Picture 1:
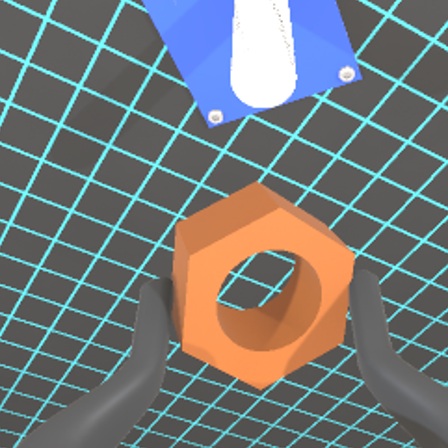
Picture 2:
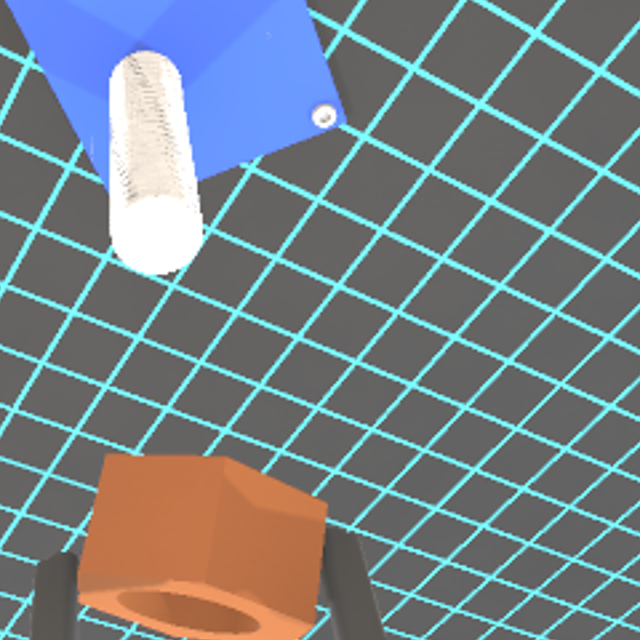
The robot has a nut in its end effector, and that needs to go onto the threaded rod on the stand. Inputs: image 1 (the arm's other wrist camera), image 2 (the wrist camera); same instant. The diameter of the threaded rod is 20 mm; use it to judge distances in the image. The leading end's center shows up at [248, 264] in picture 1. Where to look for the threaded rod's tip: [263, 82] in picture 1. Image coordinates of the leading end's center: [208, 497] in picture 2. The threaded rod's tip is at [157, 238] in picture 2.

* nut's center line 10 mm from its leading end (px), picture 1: [260, 285]
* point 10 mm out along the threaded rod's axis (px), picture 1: [264, 101]
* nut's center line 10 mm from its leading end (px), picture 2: [196, 563]
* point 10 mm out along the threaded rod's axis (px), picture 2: [159, 265]
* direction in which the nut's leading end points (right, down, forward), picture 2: [0.19, -0.83, 0.52]
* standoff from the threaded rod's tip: 0.0717 m
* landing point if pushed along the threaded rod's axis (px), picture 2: [179, 236]
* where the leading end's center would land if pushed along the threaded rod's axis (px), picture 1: [248, 82]

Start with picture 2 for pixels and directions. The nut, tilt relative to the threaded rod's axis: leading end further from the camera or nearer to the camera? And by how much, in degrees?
23 degrees nearer

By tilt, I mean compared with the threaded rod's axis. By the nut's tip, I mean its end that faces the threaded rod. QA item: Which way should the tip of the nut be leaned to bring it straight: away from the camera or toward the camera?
The tip should be leaned 23° away from the camera.

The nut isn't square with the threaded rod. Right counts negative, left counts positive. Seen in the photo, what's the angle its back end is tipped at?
15°

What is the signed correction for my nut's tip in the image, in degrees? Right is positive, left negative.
-15°

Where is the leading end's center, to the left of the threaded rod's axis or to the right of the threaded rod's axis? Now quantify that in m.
0.0046 m right

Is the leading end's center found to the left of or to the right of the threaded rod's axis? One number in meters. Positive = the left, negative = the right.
-0.0046

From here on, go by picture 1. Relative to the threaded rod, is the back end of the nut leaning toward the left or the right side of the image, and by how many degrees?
Toward the right side, 15 degrees

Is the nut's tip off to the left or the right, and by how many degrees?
The left, 15°
